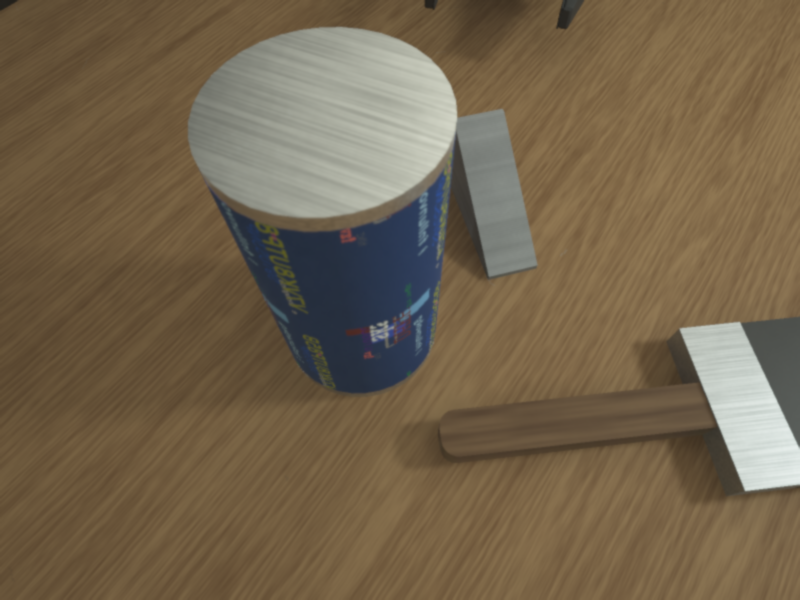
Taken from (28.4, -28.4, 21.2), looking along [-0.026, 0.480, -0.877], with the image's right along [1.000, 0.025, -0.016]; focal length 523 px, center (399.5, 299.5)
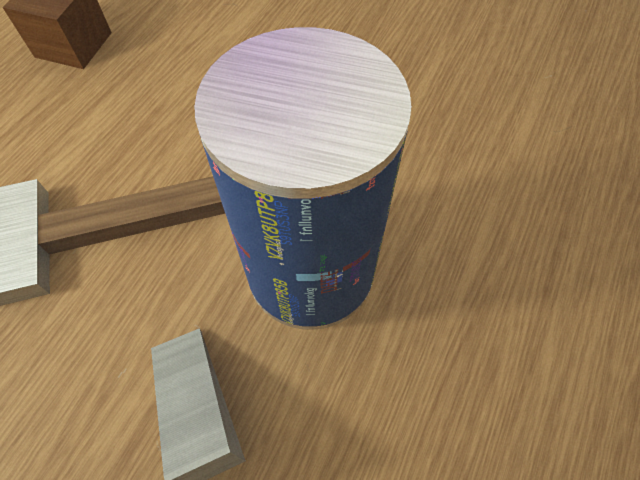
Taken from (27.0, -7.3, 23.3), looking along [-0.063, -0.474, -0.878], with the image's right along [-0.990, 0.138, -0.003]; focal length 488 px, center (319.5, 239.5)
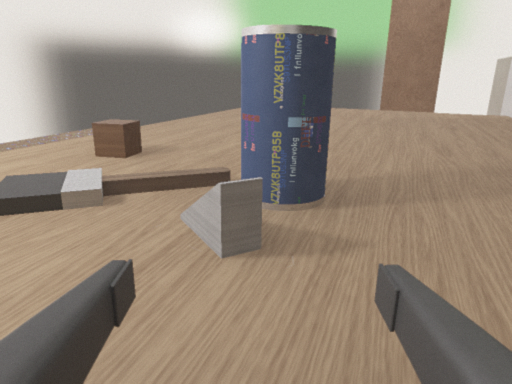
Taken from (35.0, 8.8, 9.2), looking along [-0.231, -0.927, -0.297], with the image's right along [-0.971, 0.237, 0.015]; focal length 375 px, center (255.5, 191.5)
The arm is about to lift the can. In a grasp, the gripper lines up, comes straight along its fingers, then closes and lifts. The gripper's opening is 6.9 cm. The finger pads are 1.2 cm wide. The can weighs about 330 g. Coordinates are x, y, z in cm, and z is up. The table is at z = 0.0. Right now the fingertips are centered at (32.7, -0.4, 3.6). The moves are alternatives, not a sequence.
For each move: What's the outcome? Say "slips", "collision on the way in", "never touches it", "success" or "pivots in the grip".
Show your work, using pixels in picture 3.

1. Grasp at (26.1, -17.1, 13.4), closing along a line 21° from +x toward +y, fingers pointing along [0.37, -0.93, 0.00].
Open fingertips: (251, 2) and (331, 13)
Their height above the table: 13.4 cm
Way in: clear.
Between the pads: nothing. They close 0.6 cm to the side of it.
Answer: never touches it

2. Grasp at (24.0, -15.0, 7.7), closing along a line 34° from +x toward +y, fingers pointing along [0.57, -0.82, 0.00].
Open fingertips: (301, 102) and (355, 98)
Their height above the table: 7.7 cm
Way in: clear.
Between the pads: nothing. They close 0.5 cm short of it.
Answer: never touches it
